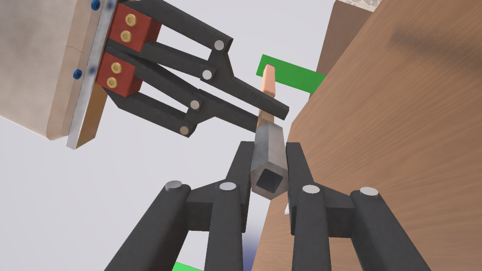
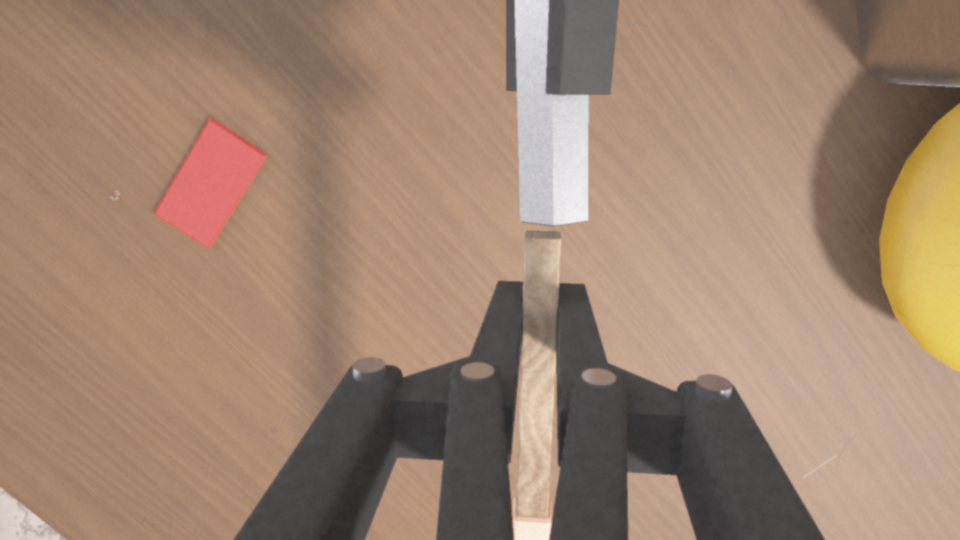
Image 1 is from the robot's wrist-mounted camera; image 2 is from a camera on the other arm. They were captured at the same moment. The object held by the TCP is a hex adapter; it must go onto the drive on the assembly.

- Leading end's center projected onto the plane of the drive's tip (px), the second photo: (553,231)
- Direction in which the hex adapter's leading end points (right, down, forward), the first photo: [0.08, -0.30, 0.95]
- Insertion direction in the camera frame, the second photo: [-0.01, 0.96, 0.28]
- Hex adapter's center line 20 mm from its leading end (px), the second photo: (553,105)
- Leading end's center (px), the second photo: (554,218)
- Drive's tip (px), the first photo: (265,126)
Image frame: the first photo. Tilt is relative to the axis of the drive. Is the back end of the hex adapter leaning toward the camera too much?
Yes
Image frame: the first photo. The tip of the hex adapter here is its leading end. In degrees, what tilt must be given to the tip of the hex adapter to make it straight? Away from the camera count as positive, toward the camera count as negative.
-3°
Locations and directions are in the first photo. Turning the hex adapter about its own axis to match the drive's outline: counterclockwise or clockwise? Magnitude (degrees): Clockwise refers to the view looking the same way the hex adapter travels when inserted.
Counterclockwise, 1°
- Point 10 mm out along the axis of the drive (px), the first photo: (264,134)
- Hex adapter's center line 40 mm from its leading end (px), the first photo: (269,169)
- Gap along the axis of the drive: 2.4 mm
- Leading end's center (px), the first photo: (269,135)
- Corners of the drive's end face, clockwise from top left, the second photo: (525,230), (560,231), (561,239), (524,238)
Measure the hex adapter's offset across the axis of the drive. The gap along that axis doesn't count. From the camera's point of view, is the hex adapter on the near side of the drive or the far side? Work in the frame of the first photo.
The far side.
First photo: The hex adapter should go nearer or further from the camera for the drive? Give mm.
Nearer, 3.0 mm.
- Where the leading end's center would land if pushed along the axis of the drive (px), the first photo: (269,133)
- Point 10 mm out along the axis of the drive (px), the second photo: (545,179)
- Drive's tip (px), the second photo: (542,234)
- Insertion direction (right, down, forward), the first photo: [0.09, -0.35, 0.93]
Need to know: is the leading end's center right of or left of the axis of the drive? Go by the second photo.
Right
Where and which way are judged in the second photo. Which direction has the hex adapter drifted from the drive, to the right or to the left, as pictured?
It has drifted to the right.
